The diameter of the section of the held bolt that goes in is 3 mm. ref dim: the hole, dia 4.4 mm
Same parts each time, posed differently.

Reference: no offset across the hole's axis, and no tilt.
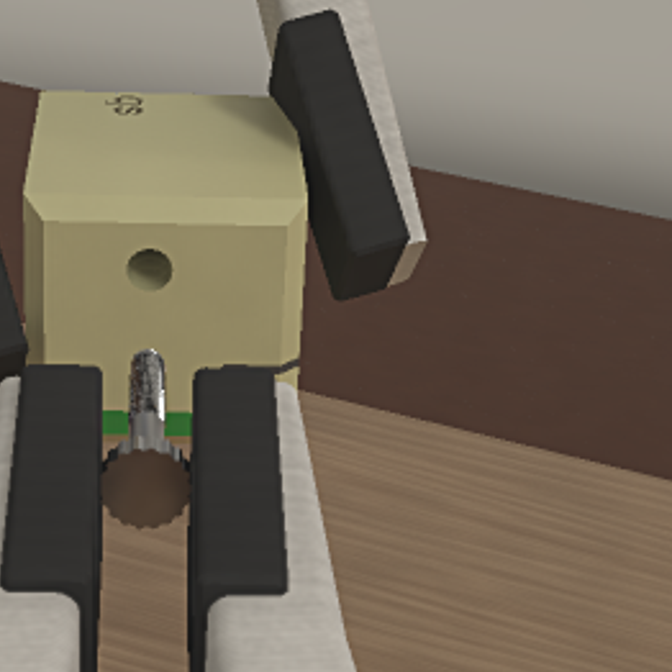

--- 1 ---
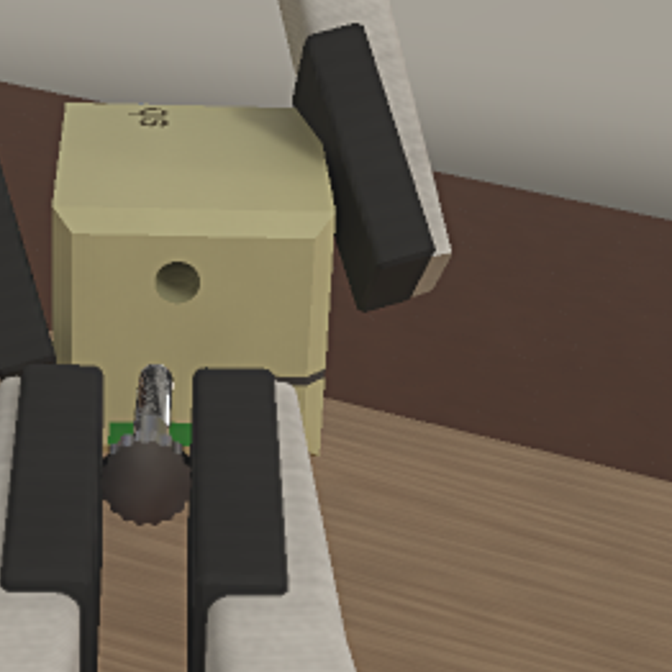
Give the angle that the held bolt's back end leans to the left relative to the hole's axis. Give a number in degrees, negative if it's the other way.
2
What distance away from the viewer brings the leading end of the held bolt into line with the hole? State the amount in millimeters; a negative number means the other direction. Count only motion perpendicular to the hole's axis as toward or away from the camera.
0
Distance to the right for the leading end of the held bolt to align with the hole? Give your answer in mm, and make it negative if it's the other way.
2

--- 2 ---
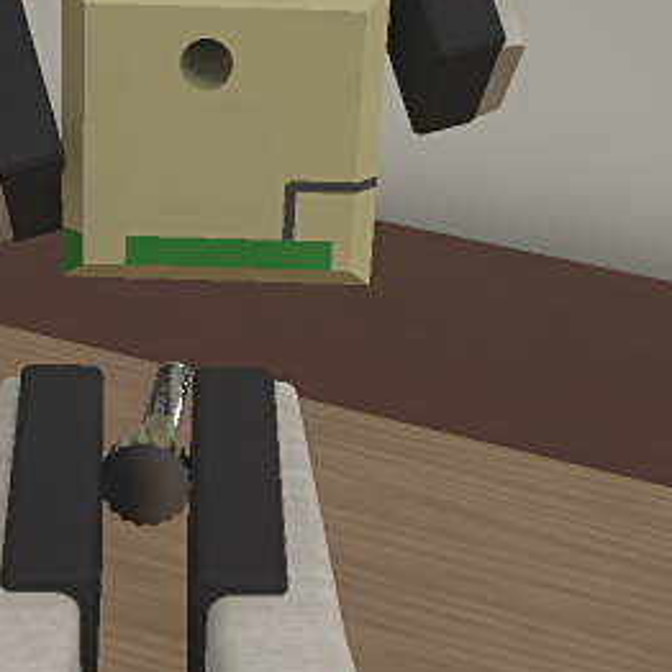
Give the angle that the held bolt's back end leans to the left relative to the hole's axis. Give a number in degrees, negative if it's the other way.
5
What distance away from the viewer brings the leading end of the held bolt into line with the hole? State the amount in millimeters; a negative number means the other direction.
-26
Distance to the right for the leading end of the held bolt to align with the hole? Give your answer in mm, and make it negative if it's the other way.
2

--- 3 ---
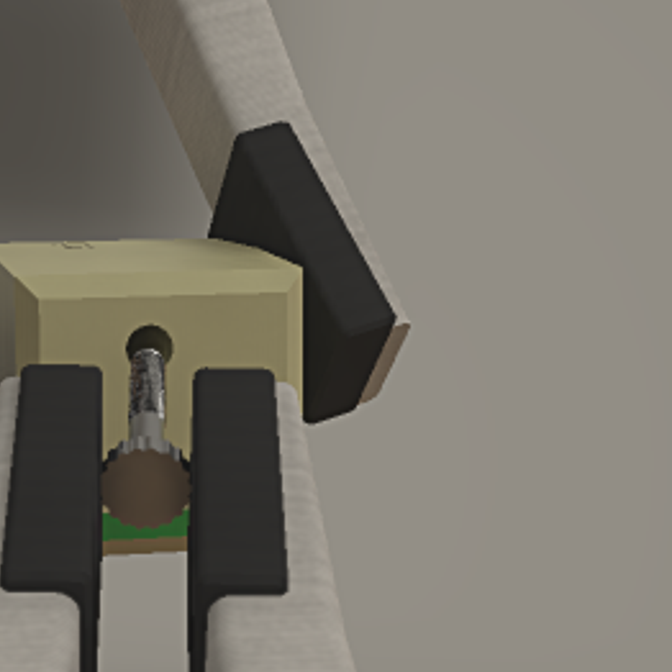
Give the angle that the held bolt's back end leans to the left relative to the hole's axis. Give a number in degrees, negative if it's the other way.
10
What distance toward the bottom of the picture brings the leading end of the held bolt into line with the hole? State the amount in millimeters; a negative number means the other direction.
0
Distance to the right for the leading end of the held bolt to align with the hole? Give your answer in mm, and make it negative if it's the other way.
2

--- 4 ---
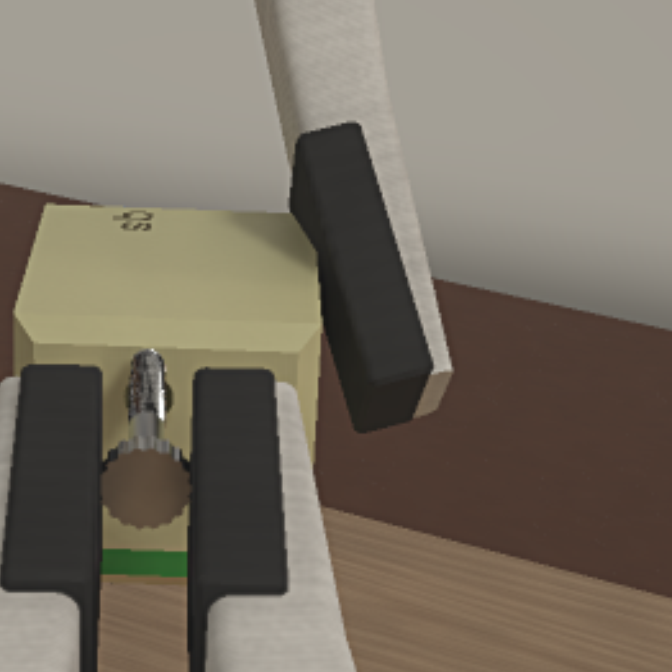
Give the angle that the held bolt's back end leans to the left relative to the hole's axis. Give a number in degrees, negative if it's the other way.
-3
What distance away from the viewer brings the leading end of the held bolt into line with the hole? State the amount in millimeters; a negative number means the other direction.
4
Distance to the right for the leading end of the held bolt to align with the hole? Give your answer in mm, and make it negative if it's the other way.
0

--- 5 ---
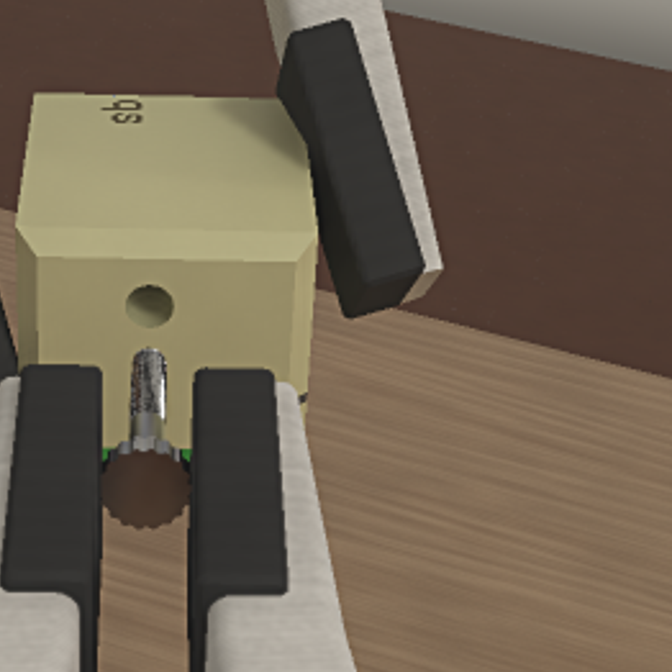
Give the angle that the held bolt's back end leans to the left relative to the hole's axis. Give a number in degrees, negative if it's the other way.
0
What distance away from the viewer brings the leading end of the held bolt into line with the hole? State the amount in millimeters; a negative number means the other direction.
-1
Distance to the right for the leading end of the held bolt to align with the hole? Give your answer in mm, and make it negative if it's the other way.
0

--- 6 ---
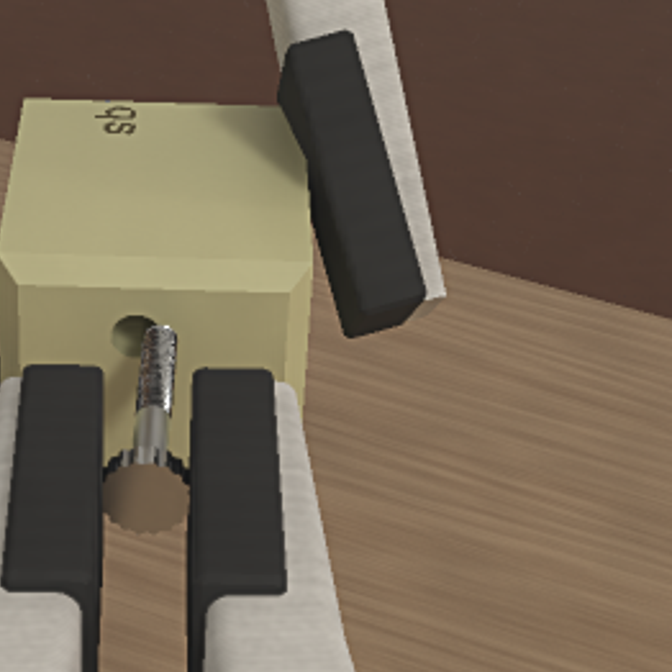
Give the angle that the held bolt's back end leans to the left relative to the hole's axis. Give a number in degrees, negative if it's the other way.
2
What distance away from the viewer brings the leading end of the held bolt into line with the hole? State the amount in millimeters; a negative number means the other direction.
0
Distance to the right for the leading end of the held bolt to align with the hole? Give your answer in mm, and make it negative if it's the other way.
-2

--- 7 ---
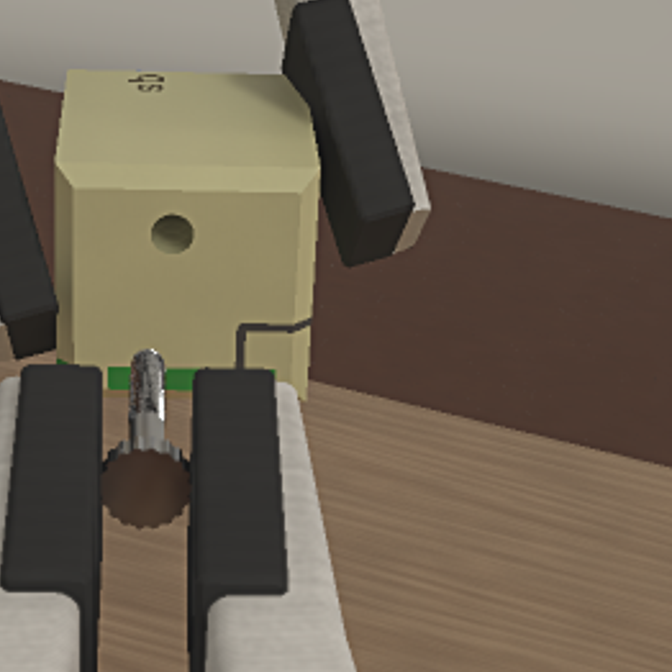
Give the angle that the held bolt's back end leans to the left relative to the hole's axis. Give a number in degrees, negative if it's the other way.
0
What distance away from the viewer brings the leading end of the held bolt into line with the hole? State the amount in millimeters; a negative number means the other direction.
2
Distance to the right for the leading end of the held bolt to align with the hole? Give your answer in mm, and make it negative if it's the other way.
2
